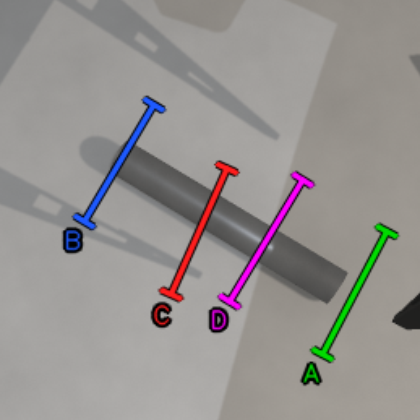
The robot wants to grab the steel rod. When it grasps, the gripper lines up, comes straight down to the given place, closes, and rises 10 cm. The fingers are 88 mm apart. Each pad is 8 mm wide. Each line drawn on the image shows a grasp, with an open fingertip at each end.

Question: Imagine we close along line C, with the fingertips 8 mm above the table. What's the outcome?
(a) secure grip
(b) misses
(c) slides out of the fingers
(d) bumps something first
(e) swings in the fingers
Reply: a
